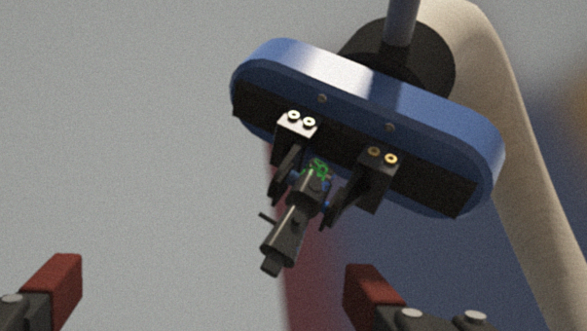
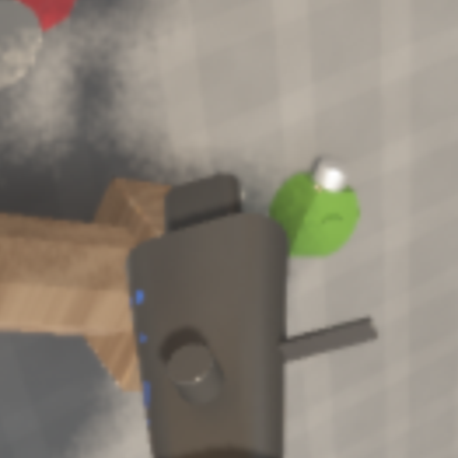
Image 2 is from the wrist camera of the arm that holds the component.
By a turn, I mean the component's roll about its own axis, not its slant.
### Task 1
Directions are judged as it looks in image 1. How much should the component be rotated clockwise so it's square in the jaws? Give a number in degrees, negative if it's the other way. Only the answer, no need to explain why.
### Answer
-15

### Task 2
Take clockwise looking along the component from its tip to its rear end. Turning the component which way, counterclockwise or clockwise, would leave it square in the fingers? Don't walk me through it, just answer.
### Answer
counterclockwise

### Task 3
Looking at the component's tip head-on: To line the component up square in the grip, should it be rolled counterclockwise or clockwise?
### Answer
counterclockwise

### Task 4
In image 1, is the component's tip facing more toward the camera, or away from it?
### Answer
toward

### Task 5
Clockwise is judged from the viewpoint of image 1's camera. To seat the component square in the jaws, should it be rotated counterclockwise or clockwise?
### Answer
counterclockwise
